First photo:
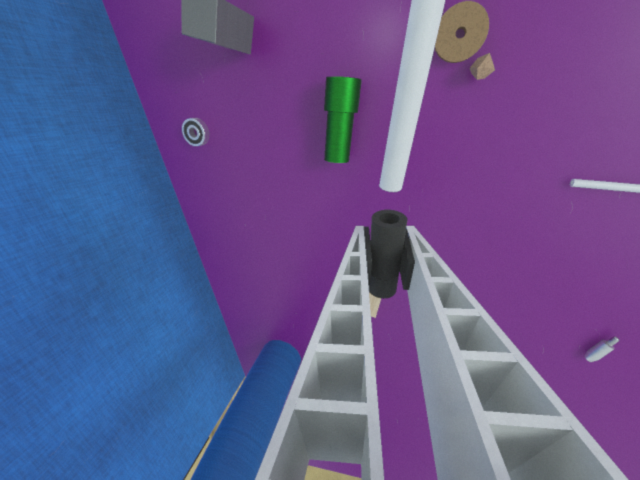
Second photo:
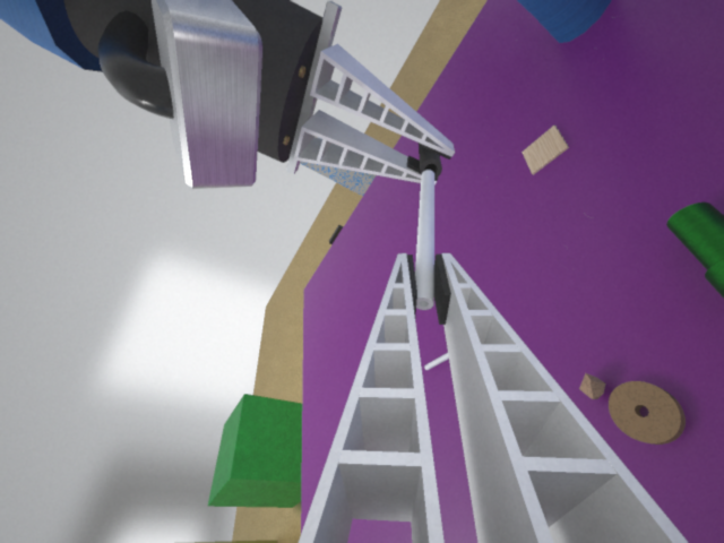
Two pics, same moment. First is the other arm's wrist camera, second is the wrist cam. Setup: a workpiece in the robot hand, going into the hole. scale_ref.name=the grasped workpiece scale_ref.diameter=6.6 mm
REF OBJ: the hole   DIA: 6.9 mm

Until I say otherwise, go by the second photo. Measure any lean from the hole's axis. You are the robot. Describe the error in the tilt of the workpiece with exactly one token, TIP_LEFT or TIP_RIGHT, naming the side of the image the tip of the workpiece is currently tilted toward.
TIP_RIGHT

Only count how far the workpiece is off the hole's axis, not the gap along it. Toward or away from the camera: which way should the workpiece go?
Away from the camera

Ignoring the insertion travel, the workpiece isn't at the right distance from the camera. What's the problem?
It's too close to the camera.

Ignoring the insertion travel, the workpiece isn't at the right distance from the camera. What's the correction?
Move it farther from the camera.

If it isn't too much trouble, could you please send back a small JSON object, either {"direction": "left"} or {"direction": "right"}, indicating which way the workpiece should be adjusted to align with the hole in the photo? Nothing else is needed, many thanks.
{"direction": "right"}

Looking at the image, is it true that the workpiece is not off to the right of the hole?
Yes

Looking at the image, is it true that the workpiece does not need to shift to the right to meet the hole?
No

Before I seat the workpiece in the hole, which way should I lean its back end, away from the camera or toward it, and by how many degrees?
Toward the camera, by 3 degrees.

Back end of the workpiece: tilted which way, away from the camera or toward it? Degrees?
Away from the camera, 3°
